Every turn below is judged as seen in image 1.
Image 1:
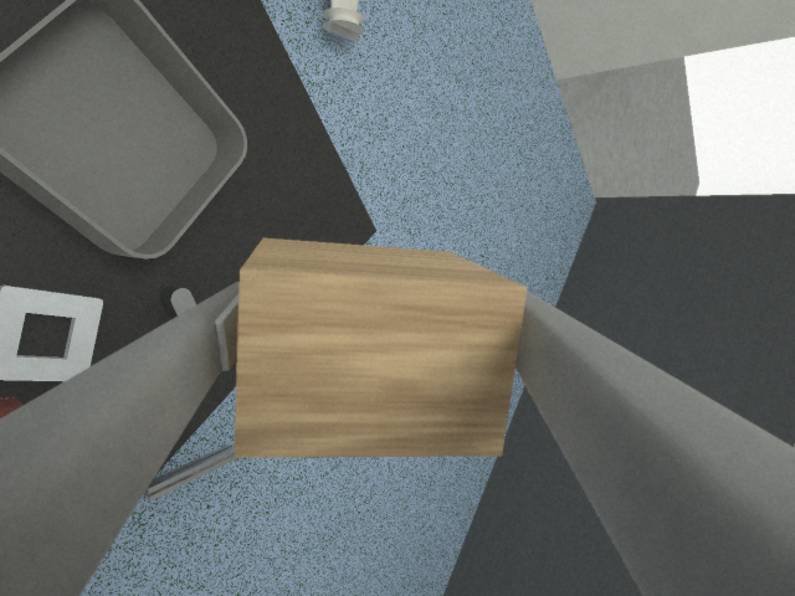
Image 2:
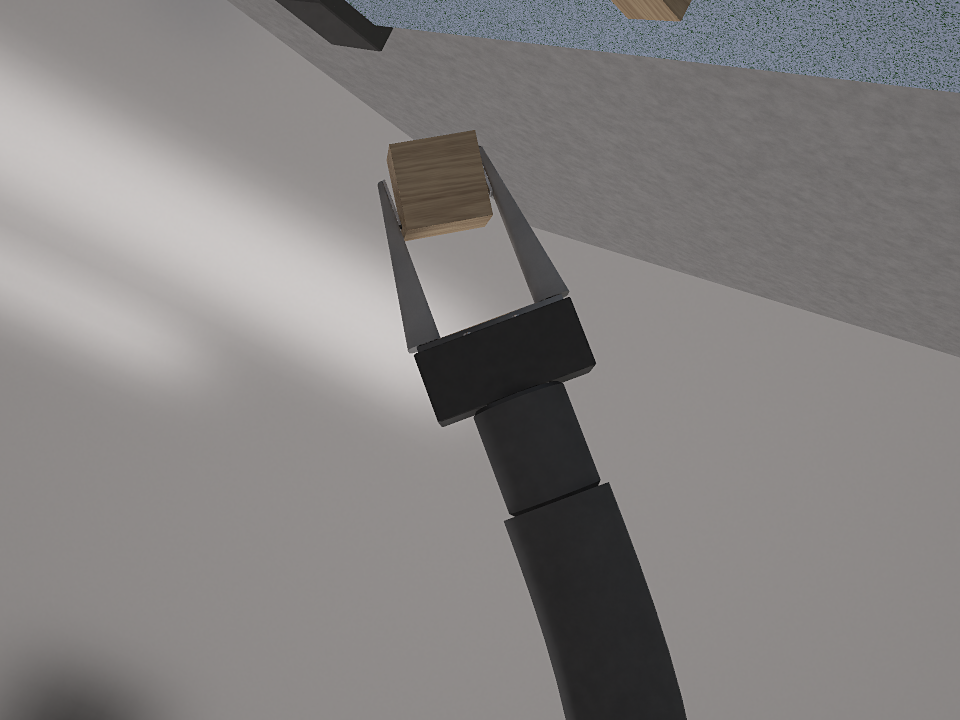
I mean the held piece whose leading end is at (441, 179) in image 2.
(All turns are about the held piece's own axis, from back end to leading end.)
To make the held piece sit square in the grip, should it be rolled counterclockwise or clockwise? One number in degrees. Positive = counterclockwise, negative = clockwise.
-9

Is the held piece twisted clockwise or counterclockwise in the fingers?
Counterclockwise
